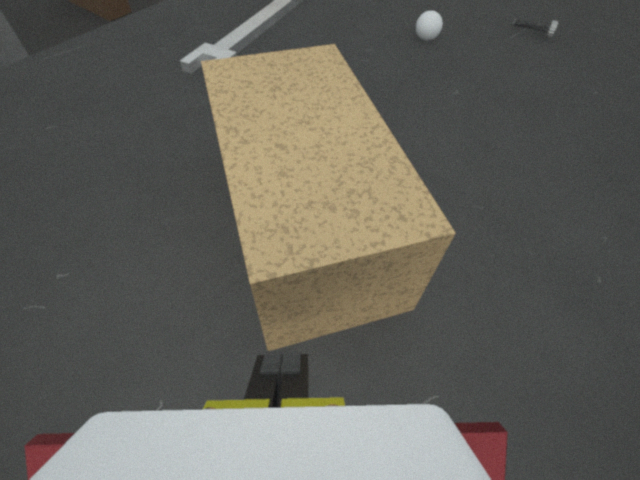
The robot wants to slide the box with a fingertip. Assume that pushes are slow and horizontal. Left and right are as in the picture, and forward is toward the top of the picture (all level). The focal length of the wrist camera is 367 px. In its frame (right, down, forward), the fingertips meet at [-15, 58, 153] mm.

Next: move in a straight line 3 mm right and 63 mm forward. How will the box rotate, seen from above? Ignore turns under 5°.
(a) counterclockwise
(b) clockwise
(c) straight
c

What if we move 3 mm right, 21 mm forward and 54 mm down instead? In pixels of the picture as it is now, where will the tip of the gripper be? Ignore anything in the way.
[296, 365]

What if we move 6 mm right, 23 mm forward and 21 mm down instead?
[300, 342]

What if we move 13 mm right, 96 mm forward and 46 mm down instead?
[314, 249]

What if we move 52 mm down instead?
[288, 405]
